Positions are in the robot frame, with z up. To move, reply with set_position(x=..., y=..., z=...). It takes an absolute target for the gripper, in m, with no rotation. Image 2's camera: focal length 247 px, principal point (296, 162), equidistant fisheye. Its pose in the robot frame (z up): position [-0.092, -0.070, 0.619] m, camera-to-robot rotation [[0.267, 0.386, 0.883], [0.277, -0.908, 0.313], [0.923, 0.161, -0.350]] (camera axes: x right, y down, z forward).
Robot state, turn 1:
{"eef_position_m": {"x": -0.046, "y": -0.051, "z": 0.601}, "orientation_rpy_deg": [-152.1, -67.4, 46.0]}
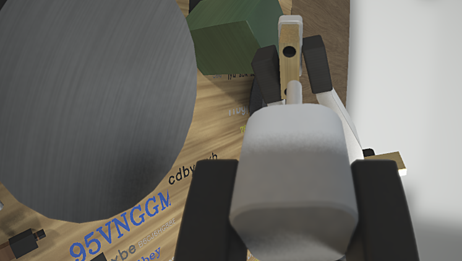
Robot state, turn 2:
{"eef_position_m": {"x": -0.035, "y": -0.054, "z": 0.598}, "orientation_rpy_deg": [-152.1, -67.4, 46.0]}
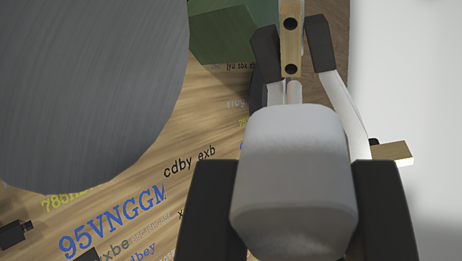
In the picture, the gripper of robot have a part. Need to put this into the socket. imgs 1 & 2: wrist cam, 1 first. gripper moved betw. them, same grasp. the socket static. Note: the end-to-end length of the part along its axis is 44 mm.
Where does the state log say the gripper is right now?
{"x": -0.035, "y": -0.054, "z": 0.598}
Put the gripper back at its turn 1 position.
set_position(x=-0.046, y=-0.051, z=0.601)
